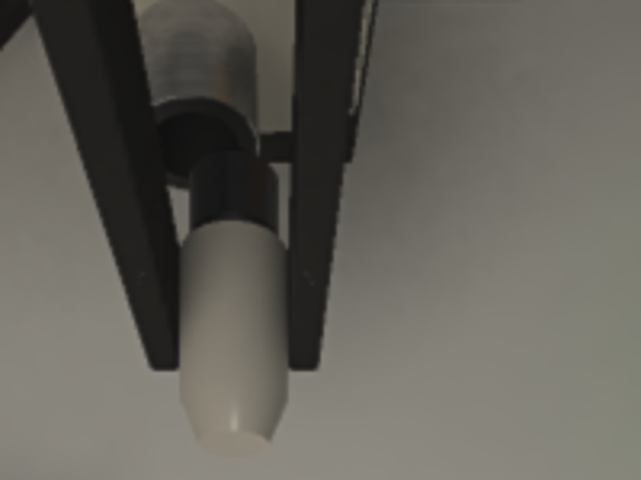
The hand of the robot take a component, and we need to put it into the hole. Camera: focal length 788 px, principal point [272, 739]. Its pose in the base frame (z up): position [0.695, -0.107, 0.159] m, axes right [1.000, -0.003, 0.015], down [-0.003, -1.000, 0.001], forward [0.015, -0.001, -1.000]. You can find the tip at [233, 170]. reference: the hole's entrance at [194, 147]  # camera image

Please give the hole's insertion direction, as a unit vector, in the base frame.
[-0.02, 1.00, 0.00]

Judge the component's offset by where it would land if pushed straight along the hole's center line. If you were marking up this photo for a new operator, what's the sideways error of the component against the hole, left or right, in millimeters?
Right, 6 mm

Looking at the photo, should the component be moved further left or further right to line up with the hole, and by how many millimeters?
Further left, 6 mm

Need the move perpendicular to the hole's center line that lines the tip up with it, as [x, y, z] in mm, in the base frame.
[-6.4, -0.2, -2.4]

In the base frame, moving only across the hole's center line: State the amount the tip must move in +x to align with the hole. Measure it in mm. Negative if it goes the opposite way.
-6

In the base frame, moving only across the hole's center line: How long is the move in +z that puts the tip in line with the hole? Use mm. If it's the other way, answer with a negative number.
-2

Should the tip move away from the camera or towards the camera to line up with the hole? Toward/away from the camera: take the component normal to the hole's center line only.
away

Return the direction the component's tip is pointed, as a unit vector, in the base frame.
[0.00, 1.00, 0.00]

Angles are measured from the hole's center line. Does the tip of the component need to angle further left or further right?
Further left

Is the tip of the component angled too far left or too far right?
Too far right
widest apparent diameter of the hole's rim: 90 px
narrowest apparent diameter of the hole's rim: 67 px
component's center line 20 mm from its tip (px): [233, 293]
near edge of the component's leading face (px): [233, 146]
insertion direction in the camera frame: [-0.03, -1.00, 0.00]
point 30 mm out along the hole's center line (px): [199, 329]
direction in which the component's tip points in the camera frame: [0.00, -1.00, 0.00]
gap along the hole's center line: 6 mm
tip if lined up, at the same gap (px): [195, 181]
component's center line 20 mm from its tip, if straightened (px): [237, 293]
